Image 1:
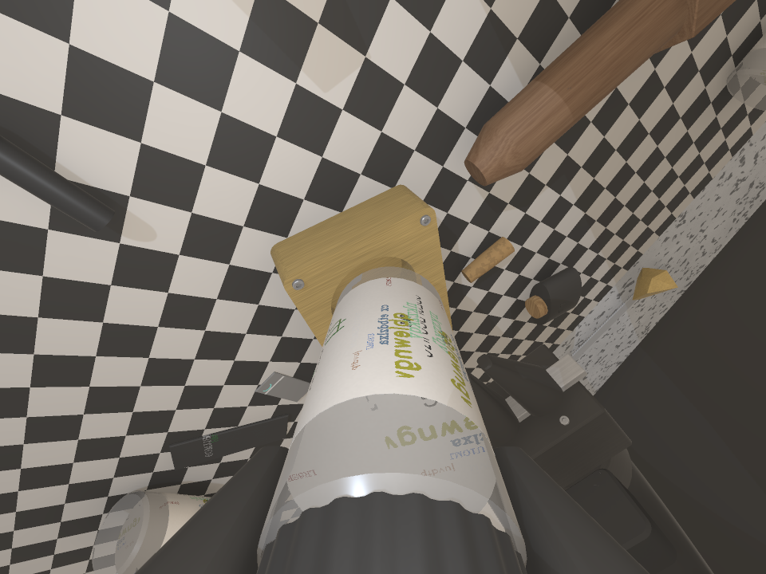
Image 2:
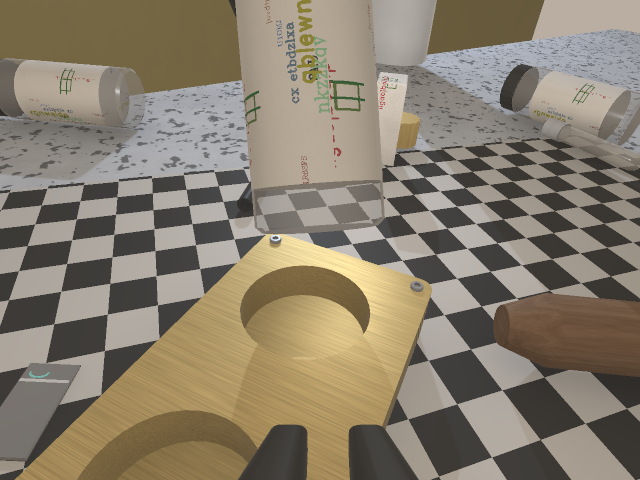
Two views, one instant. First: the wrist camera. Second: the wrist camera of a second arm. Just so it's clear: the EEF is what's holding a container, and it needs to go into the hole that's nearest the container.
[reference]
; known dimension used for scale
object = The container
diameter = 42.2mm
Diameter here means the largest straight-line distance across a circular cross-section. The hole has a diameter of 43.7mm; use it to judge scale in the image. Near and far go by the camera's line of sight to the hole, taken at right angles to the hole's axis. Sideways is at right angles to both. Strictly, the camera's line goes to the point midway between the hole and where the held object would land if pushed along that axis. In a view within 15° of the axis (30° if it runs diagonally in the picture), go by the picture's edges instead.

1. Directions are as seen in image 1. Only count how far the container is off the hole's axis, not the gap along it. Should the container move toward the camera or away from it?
away

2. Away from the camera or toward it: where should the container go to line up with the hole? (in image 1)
Away from it

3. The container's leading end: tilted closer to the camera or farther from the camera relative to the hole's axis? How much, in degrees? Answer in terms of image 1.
farther, 29 degrees

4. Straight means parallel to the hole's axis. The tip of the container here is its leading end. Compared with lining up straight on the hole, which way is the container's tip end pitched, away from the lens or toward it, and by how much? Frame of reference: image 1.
Away from the lens, 29°

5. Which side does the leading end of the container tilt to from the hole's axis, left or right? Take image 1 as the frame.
right

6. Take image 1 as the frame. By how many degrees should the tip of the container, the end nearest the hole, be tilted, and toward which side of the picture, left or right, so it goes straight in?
15° to the left
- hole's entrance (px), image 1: (375, 296)
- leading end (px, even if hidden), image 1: (389, 315)
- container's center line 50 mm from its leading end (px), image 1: (390, 400)
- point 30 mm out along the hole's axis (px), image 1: (406, 340)
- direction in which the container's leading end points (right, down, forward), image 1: [0.01, -0.39, 0.92]
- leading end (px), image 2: (320, 228)
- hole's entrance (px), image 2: (305, 306)
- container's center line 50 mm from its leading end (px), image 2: (308, 70)
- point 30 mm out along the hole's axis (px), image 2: (309, 234)
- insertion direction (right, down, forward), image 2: [-0.05, 0.81, 0.59]
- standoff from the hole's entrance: 24.3 mm
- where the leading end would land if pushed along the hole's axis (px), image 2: (316, 283)
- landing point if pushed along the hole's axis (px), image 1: (365, 280)

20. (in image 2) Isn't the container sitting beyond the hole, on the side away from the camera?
Yes
